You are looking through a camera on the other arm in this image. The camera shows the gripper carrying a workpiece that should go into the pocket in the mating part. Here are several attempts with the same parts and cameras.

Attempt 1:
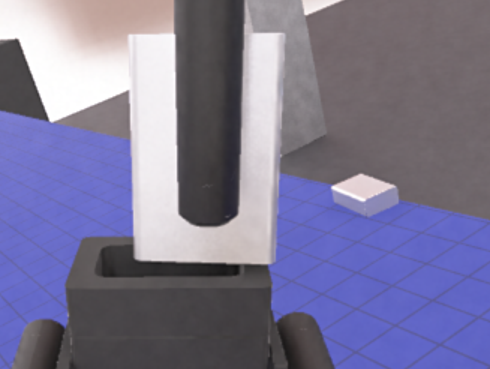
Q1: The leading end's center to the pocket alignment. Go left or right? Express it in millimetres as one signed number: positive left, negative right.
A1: 6.3
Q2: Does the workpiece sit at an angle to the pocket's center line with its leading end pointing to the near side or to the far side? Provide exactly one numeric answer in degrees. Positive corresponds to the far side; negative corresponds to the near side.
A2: -7.9
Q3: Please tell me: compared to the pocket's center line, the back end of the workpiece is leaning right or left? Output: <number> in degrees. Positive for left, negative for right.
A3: -0.5
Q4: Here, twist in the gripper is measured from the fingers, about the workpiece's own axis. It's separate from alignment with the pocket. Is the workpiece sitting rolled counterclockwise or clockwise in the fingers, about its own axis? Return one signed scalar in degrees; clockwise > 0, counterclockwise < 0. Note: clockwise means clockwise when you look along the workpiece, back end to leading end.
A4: 6.1
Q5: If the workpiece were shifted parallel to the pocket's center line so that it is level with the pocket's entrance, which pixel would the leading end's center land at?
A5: [206, 258]
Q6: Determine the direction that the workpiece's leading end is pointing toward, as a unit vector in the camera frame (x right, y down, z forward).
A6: [0.01, 0.95, 0.32]

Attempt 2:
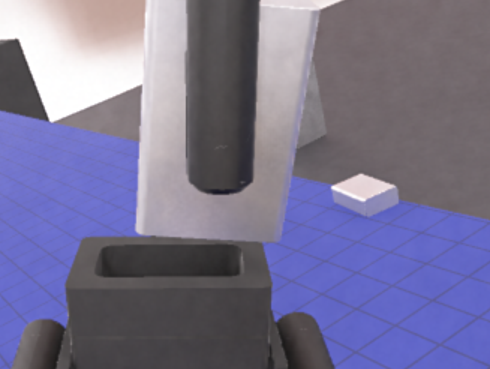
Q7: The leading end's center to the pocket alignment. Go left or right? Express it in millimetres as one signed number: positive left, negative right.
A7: 6.4
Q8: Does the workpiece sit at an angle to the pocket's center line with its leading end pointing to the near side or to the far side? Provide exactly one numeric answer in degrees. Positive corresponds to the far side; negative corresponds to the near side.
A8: 4.1
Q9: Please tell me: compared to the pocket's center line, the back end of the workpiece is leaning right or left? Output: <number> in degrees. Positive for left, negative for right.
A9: -5.2
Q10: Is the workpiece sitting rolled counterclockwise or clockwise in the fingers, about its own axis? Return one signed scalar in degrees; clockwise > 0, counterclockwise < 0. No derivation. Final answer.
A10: -0.2
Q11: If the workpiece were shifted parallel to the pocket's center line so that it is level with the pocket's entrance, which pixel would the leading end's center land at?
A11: [206, 260]
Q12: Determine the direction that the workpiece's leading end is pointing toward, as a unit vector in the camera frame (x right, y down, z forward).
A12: [-0.07, 0.86, 0.51]

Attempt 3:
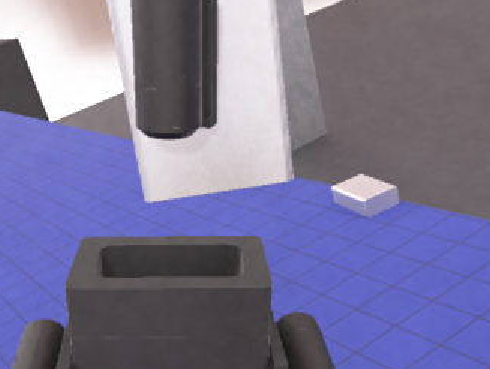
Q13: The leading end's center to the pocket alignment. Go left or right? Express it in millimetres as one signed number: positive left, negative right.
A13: 8.2
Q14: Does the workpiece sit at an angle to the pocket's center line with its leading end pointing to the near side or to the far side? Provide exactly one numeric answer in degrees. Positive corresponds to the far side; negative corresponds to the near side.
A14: -4.0
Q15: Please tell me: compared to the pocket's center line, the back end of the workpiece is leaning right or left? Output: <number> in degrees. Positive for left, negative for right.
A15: 8.6
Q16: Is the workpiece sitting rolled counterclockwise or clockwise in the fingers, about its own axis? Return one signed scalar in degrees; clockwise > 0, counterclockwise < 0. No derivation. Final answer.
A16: -22.4
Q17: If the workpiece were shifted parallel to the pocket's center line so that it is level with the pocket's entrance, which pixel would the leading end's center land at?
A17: [217, 260]
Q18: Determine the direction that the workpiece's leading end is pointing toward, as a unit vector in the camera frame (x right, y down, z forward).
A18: [0.16, 0.91, 0.38]

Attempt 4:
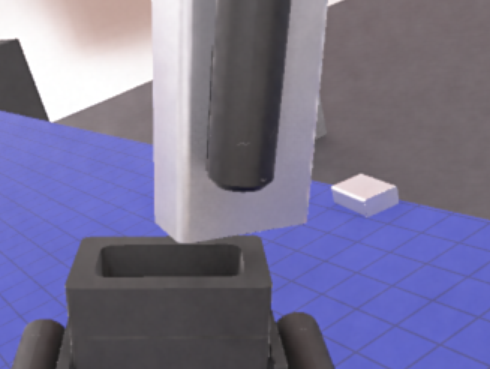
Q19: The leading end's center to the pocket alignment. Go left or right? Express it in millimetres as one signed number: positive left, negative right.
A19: 10.4
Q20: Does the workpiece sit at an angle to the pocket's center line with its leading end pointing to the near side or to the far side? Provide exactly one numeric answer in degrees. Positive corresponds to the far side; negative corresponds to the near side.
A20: -0.3
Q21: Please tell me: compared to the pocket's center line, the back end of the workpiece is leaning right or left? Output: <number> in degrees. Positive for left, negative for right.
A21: -1.0
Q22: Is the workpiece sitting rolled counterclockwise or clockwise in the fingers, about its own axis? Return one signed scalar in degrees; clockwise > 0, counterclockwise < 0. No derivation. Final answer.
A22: -24.5
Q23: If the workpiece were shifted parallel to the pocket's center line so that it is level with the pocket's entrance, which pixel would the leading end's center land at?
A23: [230, 262]
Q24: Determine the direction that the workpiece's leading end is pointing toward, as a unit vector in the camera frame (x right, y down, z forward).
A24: [0.00, 0.89, 0.45]

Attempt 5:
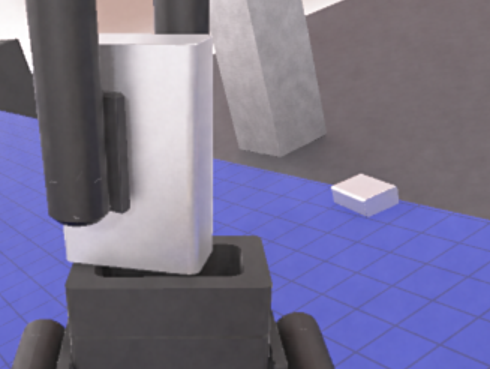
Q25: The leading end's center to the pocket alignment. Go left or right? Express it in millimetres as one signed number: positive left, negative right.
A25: -5.1
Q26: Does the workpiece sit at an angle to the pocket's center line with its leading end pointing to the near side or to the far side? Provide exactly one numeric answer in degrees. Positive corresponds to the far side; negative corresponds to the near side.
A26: 0.2
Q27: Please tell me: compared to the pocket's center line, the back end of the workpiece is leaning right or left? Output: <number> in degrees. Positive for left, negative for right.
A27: 0.4
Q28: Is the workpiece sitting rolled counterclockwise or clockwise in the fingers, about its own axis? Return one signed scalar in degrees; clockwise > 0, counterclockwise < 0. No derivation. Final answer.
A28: -17.5
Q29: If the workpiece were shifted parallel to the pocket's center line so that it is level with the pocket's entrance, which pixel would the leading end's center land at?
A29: [140, 258]
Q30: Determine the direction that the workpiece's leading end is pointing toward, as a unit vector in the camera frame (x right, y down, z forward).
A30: [0.02, 0.89, 0.45]

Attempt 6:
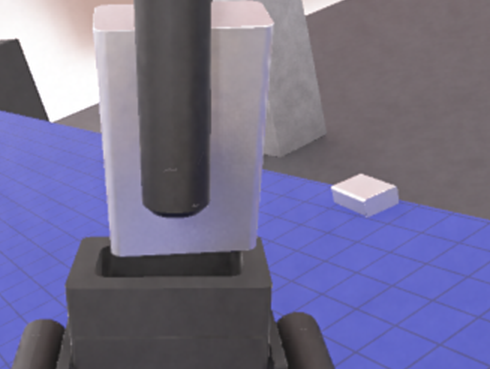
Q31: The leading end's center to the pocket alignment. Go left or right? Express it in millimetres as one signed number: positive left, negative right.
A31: 2.2
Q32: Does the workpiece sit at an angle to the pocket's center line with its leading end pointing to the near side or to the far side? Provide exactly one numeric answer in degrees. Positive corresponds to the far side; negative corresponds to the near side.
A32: 11.4
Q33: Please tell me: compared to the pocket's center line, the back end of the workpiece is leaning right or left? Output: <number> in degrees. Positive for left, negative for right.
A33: -0.4
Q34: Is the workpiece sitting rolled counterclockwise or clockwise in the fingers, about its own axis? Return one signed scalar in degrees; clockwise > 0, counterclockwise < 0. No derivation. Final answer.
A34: -7.4
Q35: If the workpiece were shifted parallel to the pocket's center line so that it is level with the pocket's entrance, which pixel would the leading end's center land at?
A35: [182, 262]
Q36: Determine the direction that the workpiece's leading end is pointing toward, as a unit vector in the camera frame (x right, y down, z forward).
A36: [0.01, 0.79, 0.62]

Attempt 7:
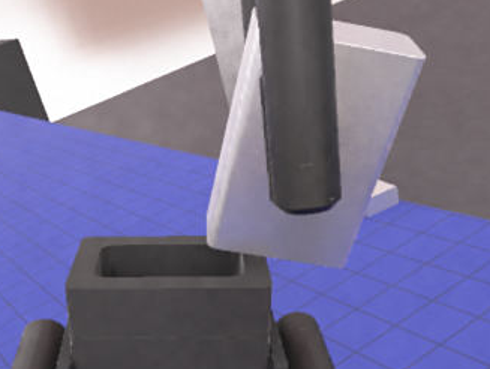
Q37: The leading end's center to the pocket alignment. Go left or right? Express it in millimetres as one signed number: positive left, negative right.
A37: 18.0
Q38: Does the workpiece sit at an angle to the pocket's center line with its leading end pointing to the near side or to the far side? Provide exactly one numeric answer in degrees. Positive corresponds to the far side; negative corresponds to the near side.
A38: 9.0
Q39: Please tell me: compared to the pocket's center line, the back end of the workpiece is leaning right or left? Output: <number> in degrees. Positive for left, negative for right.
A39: -11.1
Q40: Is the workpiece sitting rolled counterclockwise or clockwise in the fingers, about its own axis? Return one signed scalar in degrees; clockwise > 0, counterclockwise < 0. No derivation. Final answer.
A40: -2.5
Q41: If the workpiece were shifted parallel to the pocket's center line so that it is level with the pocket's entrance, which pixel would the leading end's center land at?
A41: [273, 256]
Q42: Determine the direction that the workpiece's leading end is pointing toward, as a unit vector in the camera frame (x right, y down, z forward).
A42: [-0.17, 0.79, 0.59]

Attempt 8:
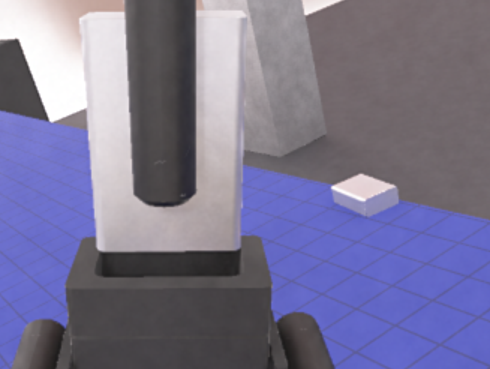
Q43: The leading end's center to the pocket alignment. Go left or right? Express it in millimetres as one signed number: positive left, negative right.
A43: 0.0
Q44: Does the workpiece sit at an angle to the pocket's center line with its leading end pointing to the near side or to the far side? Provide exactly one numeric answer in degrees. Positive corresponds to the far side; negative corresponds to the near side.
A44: 0.0
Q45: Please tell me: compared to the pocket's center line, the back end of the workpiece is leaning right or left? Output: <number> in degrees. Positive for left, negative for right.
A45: 0.0
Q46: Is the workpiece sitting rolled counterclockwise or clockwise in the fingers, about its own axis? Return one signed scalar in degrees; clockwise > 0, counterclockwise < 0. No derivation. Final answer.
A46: 0.0
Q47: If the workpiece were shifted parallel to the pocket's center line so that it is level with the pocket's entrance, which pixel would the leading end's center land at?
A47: [169, 259]
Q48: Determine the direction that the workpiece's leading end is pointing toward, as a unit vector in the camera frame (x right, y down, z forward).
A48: [0.02, 0.89, 0.45]
